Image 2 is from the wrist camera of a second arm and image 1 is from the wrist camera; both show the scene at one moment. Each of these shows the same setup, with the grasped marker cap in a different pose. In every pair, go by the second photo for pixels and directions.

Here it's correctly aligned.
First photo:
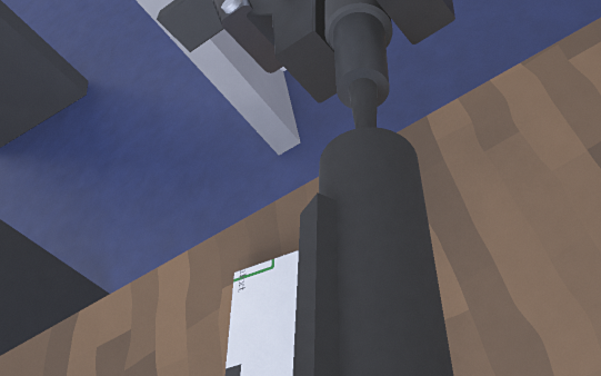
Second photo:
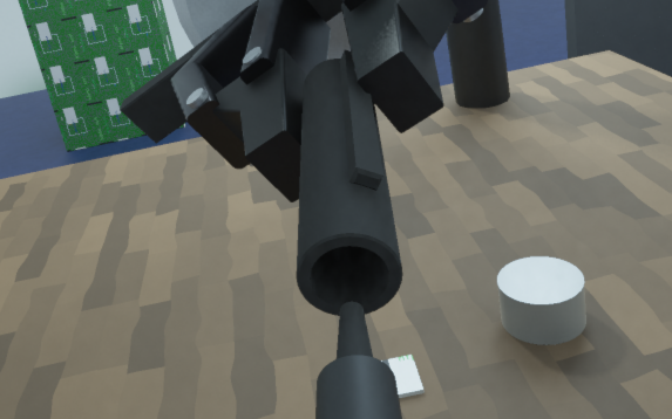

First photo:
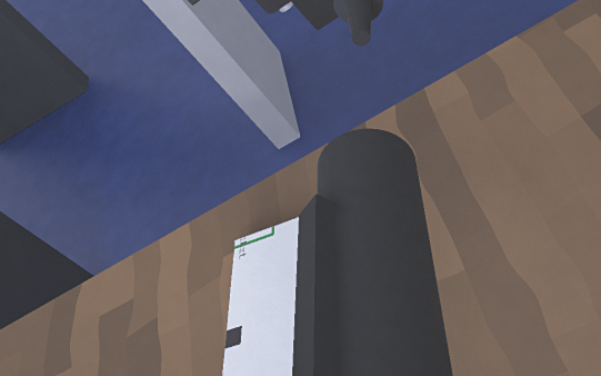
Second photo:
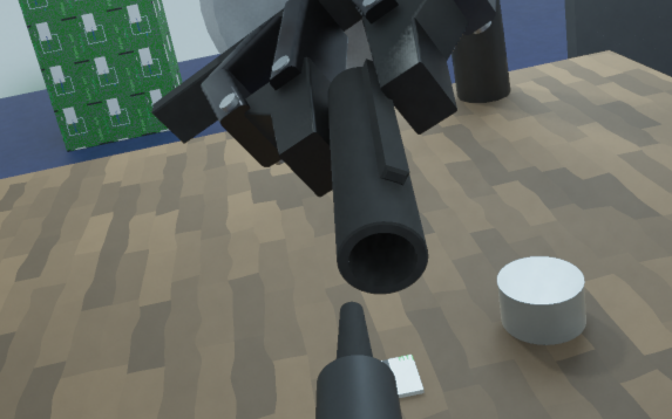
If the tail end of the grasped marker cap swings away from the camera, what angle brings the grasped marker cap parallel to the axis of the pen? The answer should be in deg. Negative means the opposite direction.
0
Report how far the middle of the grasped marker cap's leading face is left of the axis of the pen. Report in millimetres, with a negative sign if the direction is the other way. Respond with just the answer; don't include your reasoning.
-5

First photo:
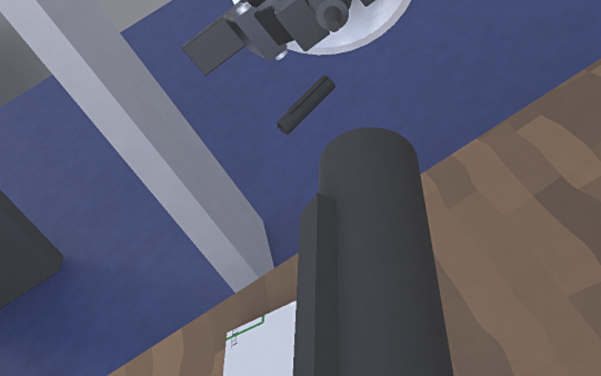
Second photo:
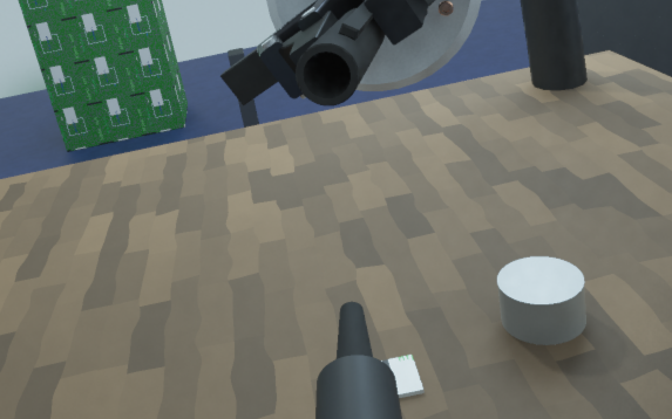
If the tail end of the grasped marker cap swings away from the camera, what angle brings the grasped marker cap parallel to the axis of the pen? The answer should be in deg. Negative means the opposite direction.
-11
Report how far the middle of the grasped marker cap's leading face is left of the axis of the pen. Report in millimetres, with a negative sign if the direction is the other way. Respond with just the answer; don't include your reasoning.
2

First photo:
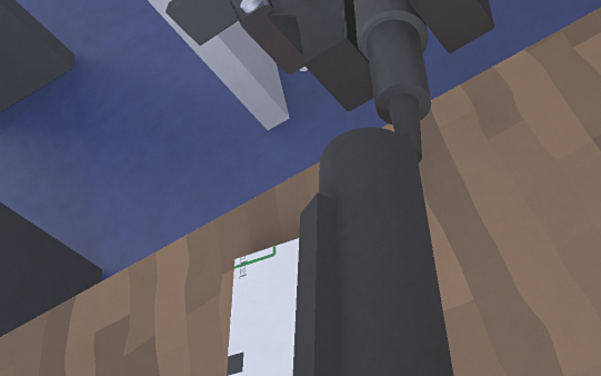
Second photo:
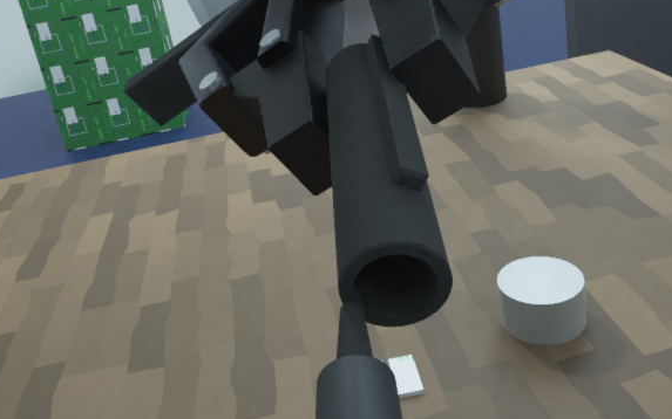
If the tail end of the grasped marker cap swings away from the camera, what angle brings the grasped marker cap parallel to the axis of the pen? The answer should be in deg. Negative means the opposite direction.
2
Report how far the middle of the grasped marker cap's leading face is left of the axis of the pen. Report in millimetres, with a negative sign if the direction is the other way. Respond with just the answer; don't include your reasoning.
-5
